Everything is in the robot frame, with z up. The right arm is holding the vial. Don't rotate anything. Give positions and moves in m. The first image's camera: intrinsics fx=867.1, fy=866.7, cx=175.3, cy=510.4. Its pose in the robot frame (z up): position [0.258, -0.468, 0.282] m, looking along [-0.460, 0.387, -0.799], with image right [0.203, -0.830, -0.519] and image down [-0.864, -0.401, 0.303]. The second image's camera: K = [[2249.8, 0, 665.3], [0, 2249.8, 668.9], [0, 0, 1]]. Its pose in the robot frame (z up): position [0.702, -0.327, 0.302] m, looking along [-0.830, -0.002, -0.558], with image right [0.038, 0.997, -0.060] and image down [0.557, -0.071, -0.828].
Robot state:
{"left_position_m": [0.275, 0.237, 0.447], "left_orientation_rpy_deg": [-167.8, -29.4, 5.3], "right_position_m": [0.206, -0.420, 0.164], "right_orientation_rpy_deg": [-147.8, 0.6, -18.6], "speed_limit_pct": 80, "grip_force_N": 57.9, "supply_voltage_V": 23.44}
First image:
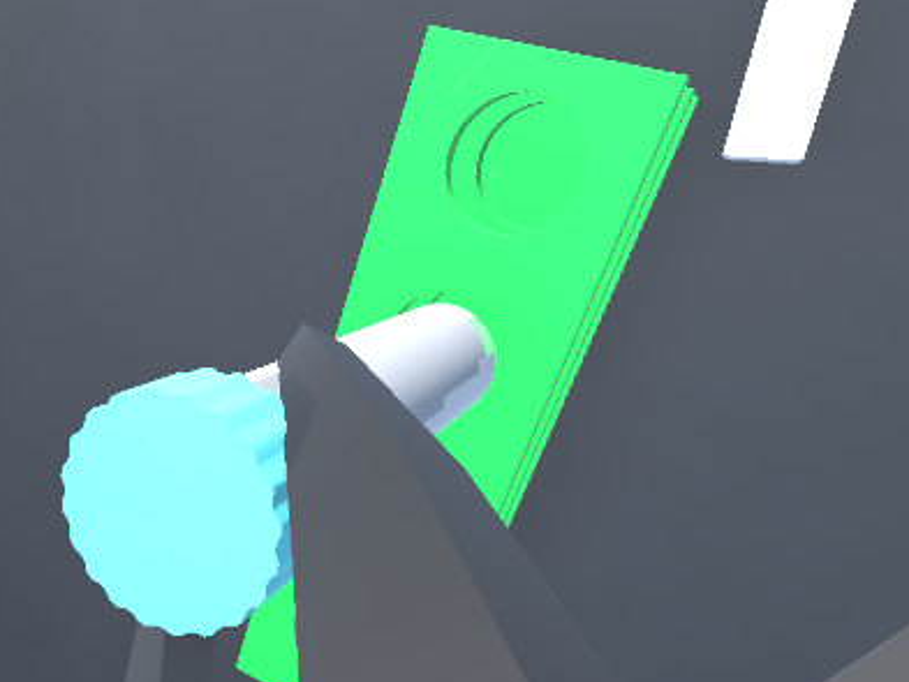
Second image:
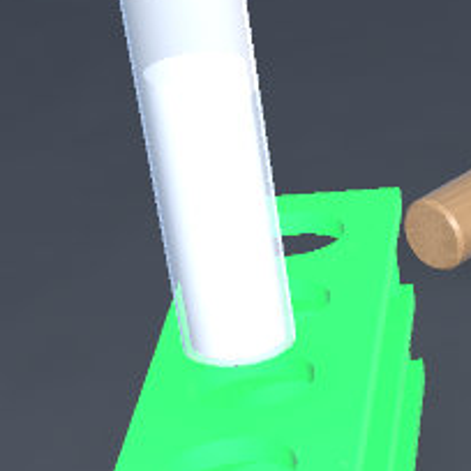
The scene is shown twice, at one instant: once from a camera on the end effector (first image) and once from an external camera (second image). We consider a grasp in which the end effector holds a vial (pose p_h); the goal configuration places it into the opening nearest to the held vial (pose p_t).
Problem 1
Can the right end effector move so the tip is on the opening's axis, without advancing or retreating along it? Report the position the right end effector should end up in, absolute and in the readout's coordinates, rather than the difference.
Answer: [0.206, -0.419, 0.164]

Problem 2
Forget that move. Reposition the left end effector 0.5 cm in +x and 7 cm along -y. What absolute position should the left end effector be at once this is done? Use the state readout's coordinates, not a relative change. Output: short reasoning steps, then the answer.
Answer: Now at [0.275, 0.237, 0.447]
Move by [0.005, -0.070, 0.000]
x: 0.275 + 0.005 = 0.280
y: 0.237 - 0.070 = 0.167
z: 0.447 + 0.000 = 0.447
Final answer: [0.280, 0.167, 0.447]
